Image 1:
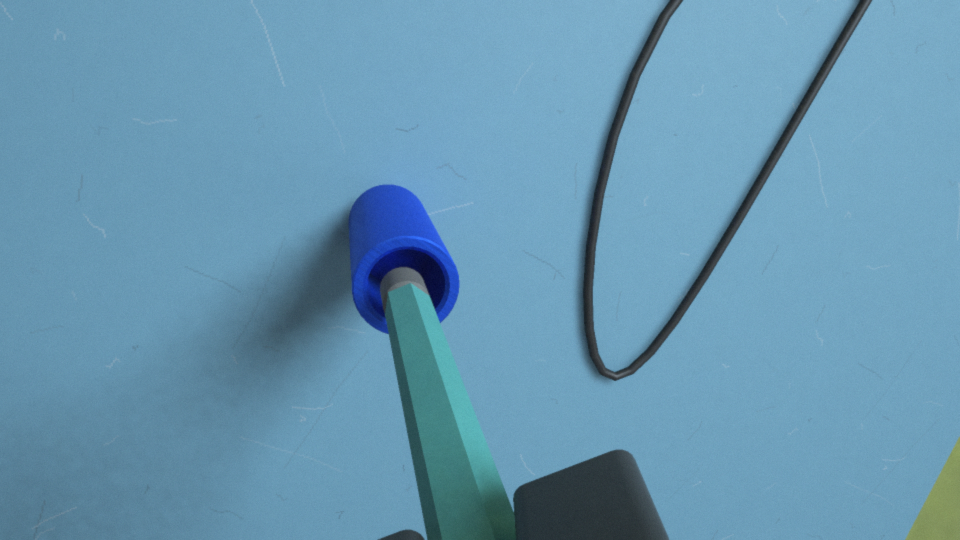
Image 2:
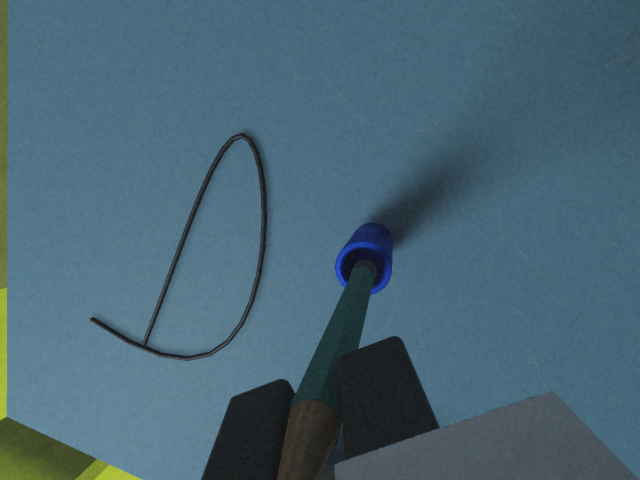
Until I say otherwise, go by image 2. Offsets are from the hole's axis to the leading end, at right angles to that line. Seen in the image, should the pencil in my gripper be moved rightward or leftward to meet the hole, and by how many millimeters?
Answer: Leftward, 1 mm
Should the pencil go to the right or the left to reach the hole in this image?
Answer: The left
